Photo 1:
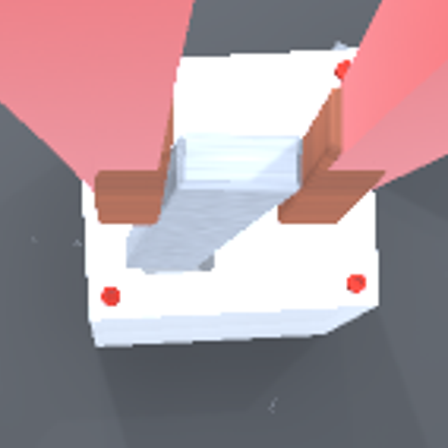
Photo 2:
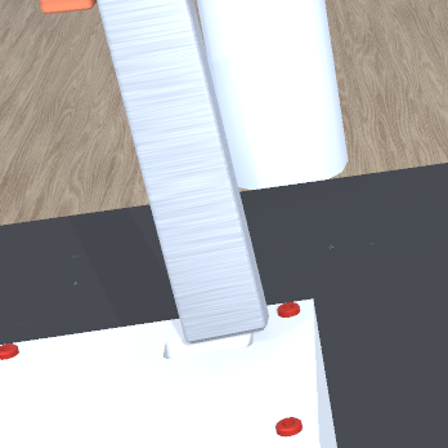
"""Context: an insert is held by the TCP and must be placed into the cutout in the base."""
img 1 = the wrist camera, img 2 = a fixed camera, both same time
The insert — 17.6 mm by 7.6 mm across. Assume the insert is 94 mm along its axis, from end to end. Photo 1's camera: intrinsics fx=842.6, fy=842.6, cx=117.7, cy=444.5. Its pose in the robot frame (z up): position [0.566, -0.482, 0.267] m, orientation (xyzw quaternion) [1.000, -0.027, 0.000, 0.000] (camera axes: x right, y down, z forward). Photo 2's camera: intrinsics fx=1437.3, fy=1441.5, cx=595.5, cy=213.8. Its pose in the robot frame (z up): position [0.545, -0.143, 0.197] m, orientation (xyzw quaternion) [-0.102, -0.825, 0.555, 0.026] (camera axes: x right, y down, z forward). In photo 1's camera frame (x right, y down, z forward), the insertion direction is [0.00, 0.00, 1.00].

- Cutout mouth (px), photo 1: (178, 254)
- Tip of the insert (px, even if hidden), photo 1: (160, 253)
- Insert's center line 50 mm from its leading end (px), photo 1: (191, 217)
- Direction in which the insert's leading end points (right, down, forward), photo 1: [-0.07, -0.09, 0.99]
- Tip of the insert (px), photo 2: (228, 332)
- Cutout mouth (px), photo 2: (208, 343)
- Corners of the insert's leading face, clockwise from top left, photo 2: (194, 334), (265, 321), (263, 330), (191, 344)
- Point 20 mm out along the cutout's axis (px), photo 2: (192, 260)
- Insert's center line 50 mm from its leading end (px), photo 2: (173, 111)
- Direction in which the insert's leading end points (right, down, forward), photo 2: [0.15, 0.94, 0.31]
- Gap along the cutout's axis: 1.9 mm
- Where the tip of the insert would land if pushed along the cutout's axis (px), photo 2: (230, 340)
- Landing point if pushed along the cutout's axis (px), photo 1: (159, 255)

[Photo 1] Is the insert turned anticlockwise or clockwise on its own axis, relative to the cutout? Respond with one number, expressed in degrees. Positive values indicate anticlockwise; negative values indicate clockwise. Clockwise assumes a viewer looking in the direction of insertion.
-3

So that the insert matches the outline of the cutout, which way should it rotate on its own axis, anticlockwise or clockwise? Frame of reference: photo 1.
Anticlockwise

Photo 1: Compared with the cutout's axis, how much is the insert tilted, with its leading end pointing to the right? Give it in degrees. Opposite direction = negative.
-4

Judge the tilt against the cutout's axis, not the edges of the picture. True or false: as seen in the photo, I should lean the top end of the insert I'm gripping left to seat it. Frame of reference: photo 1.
True

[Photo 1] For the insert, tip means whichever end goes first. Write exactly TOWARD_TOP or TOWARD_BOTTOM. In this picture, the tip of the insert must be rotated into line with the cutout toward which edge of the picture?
TOWARD_BOTTOM

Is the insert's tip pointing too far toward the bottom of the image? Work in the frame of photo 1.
No

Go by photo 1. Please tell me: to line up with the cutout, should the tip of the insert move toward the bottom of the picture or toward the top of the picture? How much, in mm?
Up, 0.3 mm
